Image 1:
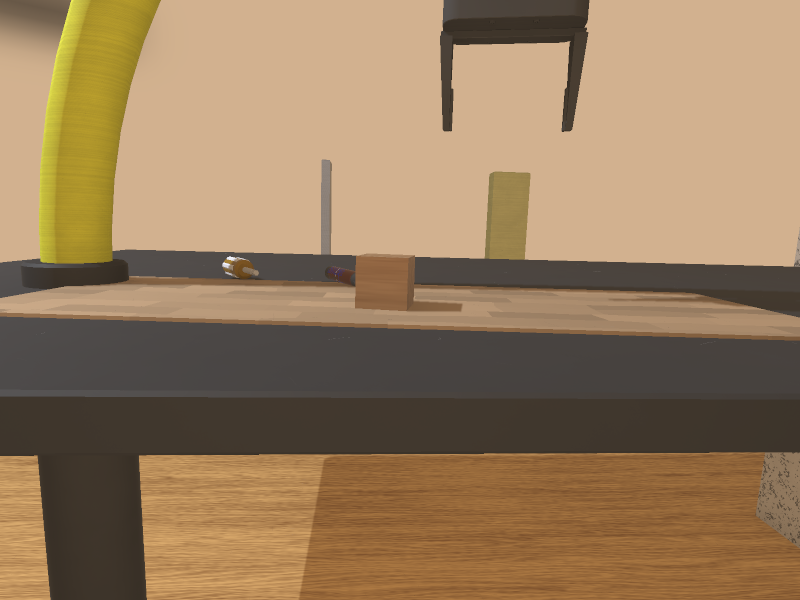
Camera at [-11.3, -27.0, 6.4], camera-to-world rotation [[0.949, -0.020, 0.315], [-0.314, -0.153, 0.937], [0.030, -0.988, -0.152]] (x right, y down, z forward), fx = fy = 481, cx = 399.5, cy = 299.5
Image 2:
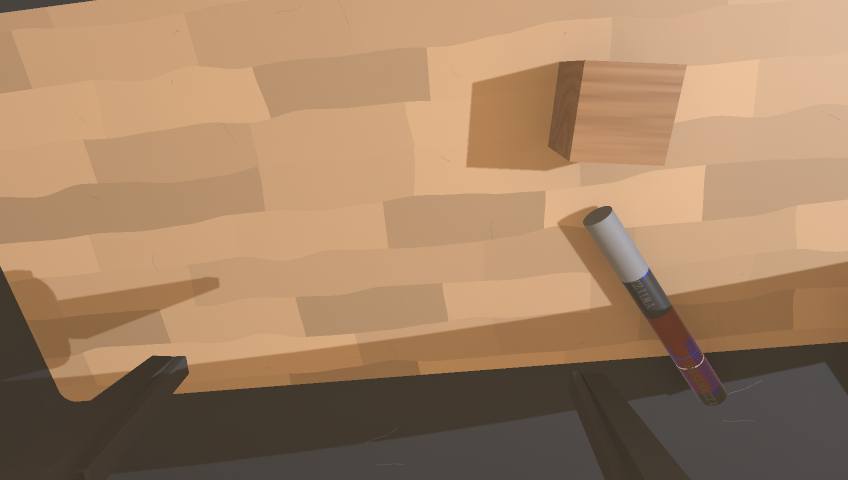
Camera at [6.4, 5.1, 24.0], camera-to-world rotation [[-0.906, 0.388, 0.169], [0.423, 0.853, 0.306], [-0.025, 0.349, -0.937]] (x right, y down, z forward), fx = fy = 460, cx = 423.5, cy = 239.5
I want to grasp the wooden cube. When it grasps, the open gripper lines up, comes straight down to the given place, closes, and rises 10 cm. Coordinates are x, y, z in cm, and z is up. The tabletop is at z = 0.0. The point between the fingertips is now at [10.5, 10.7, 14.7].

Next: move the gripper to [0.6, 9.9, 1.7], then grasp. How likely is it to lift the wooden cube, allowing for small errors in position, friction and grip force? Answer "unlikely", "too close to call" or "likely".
likely

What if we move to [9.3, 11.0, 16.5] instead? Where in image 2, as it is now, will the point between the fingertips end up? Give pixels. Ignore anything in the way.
[425, 418]

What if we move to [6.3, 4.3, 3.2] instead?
[430, 49]

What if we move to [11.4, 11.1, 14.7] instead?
[351, 395]

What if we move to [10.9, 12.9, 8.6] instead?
[413, 319]

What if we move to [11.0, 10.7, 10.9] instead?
[377, 303]

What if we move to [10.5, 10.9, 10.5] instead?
[395, 296]

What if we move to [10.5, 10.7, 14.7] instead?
[376, 370]
